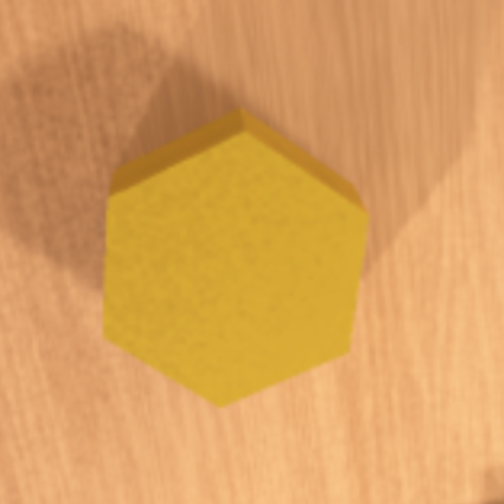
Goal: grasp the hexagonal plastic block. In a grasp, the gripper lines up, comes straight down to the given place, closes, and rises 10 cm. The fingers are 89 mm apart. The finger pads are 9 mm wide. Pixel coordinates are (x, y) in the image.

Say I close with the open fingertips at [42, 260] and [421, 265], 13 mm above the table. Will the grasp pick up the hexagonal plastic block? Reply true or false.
true
